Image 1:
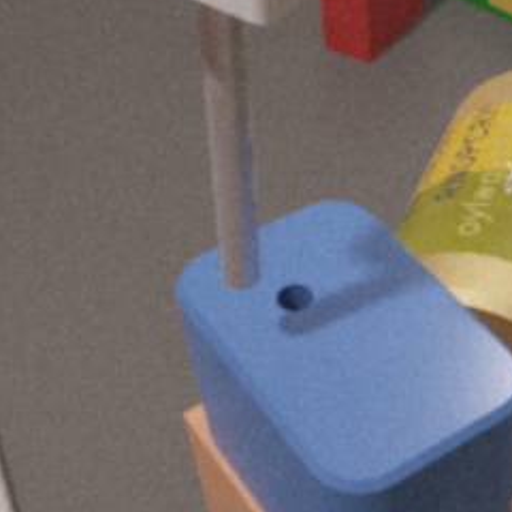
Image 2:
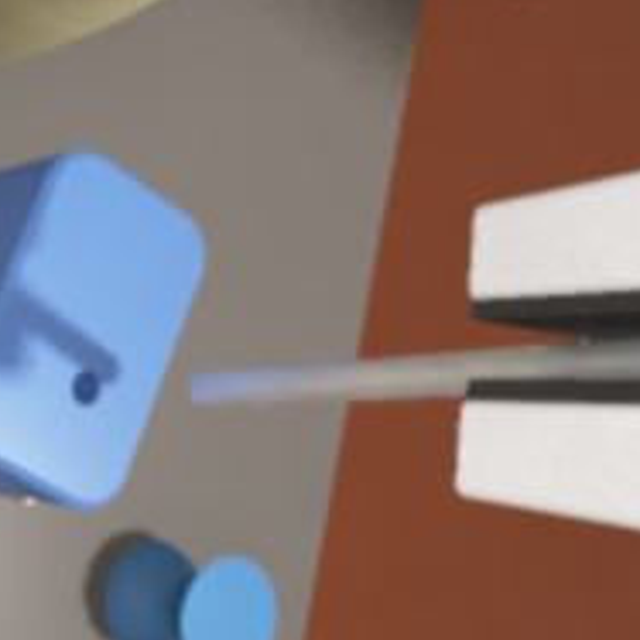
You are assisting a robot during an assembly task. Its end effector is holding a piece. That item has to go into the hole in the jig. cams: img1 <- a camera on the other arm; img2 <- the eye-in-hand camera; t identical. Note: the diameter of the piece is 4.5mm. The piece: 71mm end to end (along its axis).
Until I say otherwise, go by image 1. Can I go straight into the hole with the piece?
Not yet. Swing the piece's rear end 4° left, pivoting on its tip. Shift the piece 6.0 mm right and 6.9 mm away from the camera. Then guide it straight in.
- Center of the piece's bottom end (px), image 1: [241, 276]
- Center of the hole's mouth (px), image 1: [294, 297]
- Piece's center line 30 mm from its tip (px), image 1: [224, 56]
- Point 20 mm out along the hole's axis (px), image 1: [279, 178]
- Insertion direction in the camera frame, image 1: [-0.02, 0.69, 0.73]
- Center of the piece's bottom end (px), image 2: [204, 390]
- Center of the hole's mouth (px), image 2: [86, 388]
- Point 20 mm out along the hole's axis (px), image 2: [197, 390]
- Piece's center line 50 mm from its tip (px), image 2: [613, 364]
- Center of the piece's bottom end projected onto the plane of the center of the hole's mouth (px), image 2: [138, 388]
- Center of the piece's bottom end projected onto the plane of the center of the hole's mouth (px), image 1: [253, 343]

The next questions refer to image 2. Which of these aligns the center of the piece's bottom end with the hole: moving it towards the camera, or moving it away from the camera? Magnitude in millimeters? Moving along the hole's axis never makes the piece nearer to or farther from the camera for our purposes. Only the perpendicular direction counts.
Towards, 9.1 mm
